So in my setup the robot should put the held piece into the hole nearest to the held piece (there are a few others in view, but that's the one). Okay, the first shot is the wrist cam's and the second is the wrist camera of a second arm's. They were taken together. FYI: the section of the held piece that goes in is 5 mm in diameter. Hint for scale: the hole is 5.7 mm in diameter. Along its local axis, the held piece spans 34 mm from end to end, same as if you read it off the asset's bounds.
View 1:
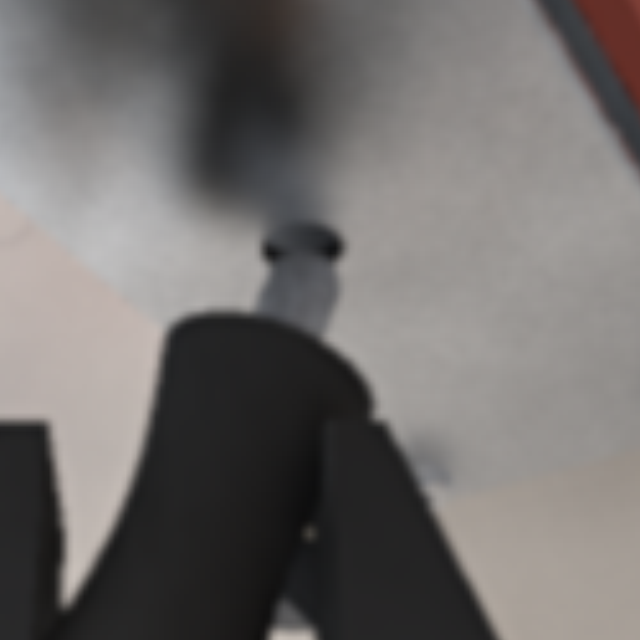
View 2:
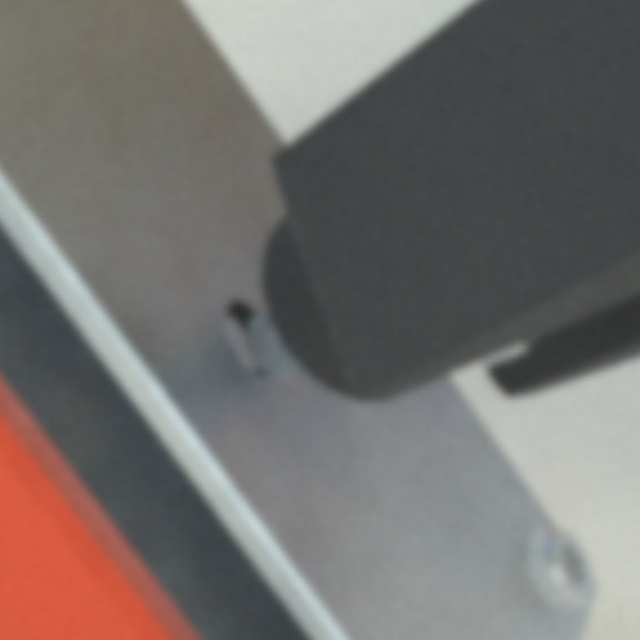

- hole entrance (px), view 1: (302, 249)
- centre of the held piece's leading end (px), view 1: (309, 269)
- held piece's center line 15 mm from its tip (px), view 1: (238, 453)
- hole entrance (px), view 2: (250, 337)
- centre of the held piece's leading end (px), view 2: (269, 348)
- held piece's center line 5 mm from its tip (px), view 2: (311, 323)
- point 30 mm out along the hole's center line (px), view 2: (617, 158)
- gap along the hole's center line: 1 mm
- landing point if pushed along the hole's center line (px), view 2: (260, 353)
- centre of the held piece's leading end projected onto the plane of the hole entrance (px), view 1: (308, 259)

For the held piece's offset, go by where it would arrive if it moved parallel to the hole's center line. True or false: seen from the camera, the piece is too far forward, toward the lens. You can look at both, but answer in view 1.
False

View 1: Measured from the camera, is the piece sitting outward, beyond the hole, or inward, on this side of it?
Outward

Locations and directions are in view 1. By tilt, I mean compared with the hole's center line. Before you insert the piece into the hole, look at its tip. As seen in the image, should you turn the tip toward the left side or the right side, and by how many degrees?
The left side, 19.7 degrees

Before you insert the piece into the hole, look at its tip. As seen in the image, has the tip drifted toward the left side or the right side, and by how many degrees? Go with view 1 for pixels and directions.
The right side, 19.7 degrees

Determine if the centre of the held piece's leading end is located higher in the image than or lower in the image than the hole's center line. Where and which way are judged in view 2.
lower

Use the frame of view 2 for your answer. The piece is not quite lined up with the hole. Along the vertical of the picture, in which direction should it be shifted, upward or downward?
Upward

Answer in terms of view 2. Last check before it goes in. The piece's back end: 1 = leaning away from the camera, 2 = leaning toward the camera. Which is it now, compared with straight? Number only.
2

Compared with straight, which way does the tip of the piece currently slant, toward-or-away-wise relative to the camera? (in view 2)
Away from the camera
